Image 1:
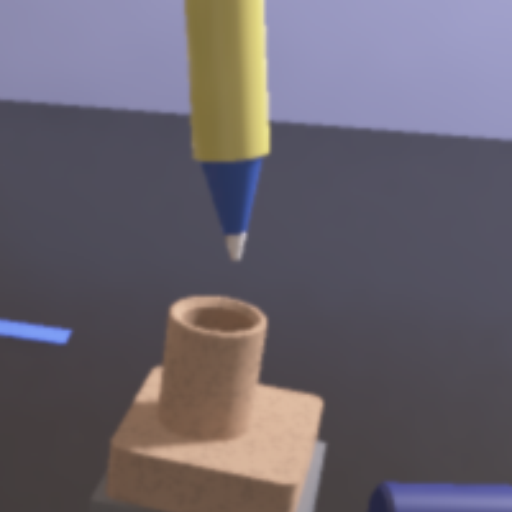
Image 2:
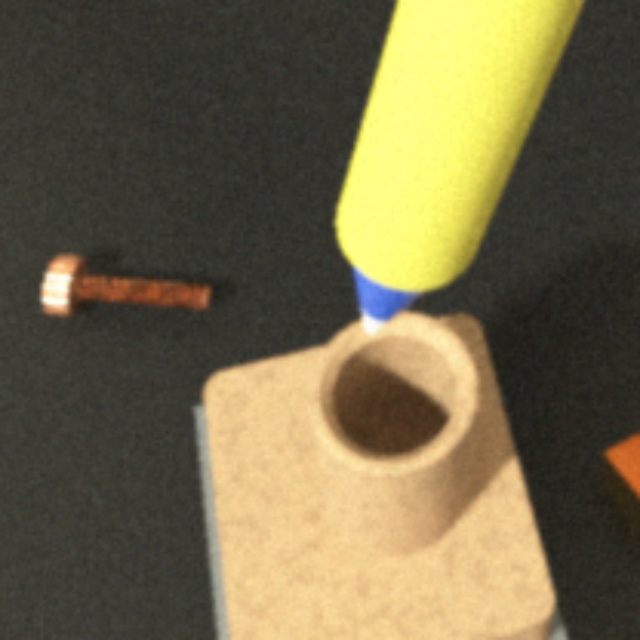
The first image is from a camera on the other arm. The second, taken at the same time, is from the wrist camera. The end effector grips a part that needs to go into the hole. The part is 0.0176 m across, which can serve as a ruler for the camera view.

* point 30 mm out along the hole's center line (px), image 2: [392, 277]
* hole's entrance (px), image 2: [394, 387]
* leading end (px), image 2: [372, 327]
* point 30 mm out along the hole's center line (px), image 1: [233, 200]
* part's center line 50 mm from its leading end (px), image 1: [225, 49]

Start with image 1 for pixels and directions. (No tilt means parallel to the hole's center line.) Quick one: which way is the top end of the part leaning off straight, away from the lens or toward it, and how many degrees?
Away from the lens, 5°

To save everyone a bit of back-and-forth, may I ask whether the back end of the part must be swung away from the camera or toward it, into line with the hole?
Toward
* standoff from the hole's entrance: 16.0 mm
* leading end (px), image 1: [235, 258]
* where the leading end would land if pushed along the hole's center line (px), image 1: [227, 318]
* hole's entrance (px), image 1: [217, 314]

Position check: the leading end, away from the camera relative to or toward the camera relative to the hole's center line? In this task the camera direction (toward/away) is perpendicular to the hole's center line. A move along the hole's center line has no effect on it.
toward

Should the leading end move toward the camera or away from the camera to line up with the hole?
away
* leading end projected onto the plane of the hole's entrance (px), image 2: [374, 383]
